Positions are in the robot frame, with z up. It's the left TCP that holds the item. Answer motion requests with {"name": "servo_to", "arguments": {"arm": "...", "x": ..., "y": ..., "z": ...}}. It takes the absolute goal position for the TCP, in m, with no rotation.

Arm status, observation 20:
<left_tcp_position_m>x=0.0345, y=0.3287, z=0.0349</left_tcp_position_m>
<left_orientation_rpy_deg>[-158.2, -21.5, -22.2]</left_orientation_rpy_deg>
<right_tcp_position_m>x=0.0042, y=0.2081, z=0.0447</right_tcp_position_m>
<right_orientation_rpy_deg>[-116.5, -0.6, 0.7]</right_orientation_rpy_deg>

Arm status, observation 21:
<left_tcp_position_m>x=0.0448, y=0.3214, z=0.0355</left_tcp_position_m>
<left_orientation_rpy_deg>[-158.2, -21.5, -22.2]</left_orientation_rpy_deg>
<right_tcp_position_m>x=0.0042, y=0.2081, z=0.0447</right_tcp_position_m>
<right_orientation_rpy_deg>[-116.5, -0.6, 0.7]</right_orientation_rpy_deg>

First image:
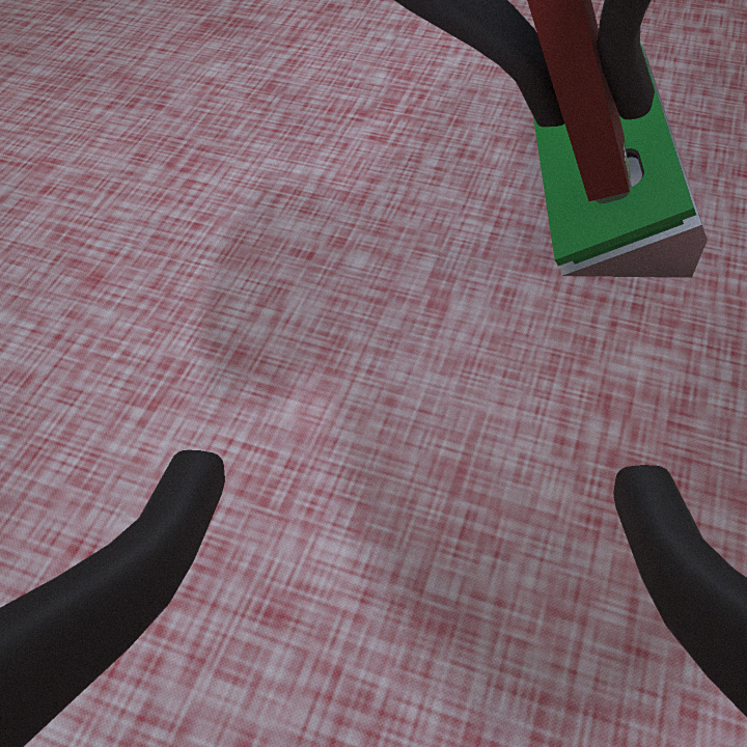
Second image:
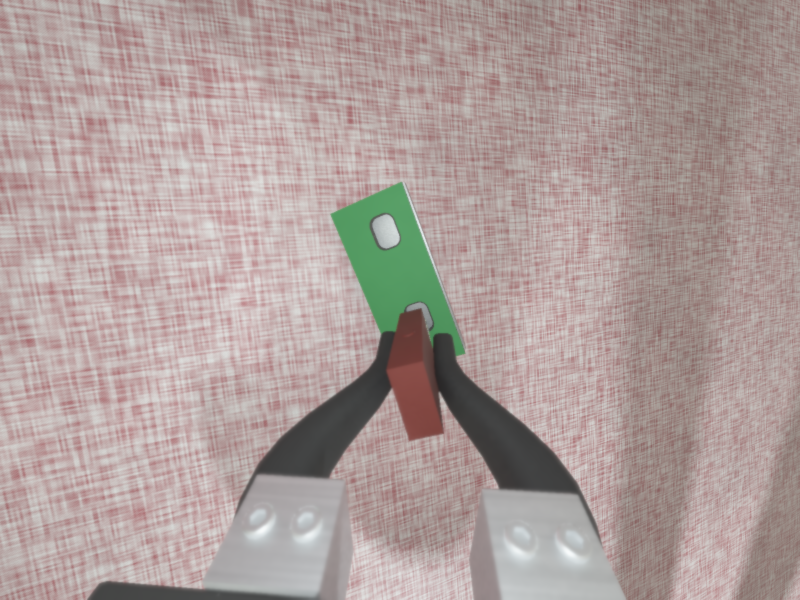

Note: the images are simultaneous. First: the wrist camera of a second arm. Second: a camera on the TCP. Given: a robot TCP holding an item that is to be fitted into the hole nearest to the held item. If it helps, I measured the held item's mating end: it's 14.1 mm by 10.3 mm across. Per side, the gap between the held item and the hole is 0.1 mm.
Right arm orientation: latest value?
[-116.5, -0.6, 0.7]
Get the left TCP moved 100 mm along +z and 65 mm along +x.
{"name": "servo_to", "arguments": {"arm": "left", "x": 0.1098, "y": 0.3214, "z": 0.1355}}
